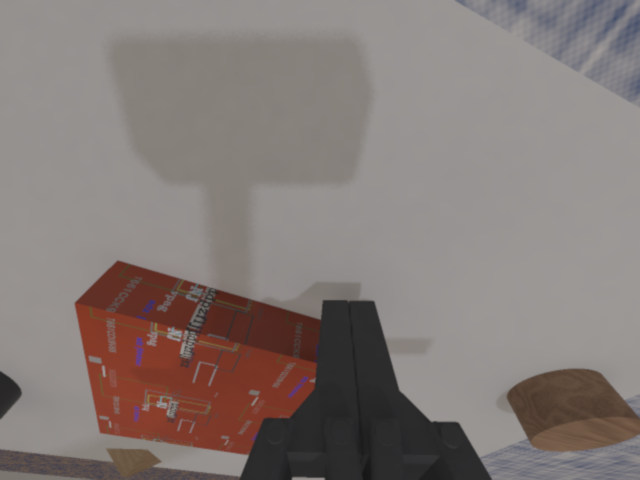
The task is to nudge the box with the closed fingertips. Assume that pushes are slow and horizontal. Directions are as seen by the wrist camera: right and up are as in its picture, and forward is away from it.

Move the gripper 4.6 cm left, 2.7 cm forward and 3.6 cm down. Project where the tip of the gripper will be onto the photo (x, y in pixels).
(250, 374)

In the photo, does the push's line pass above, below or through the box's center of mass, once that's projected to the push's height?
Through it

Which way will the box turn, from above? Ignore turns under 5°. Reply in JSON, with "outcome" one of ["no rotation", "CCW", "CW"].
{"outcome": "no rotation"}
